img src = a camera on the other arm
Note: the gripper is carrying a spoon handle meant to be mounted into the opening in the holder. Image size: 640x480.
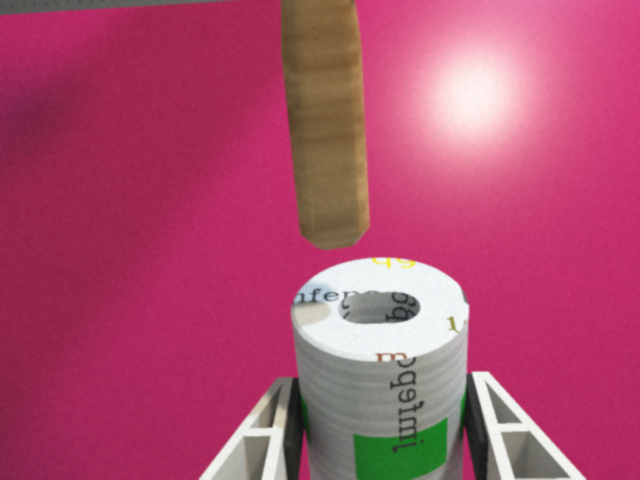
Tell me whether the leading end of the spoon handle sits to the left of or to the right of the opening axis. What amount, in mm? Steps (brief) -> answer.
Leading end at x=335, y=242, opening at x=378, y=307
Gap along the axis ≈ 17.4 mm
Pushed straight in, it lands at x=340, y=303
Its miss has a component of 38.1 px to the left
Scale that way ≈ 4.04 px/mm
Offset = 38.1 / 4.04 = 9.4 mm
=> left, 9.4 mm
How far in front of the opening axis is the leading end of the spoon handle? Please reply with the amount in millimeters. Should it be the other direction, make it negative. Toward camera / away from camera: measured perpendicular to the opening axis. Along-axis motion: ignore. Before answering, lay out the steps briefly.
Leading end at x=335, y=242, opening at x=378, y=307
Gap along the axis ≈ 17.4 mm
Pushed straight in, it lands at x=340, y=303
Its miss has a component of 6.3 px away from the viewer
Scale that way ≈ 2.31 px/mm
Offset = 6.3 / 2.31 = 2.7 mm
=> -2.7
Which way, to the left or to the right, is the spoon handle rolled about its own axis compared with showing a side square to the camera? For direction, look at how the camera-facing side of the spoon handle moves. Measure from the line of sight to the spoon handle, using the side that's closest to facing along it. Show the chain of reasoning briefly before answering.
Across its leading end, its midline runs from x=315, y=245 to x=356, y=239
Square to the camera, that would run from x=315, y=244 to x=356, y=241
So it's rolled about 8° to the right
=> right
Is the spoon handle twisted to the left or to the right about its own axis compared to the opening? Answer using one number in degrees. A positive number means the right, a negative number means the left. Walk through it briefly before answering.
Across its leading end, its midline runs from x=315, y=245 to x=356, y=239
Matched to the opening, that would run from x=315, y=243 to x=356, y=241
So it's rolled about 11° to the right
=> 11
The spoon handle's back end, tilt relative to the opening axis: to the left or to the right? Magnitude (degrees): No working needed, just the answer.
0°
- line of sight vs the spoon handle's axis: 61°
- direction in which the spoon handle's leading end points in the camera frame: [0.08, 0.87, 0.48]
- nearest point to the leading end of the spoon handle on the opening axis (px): x=376, y=246
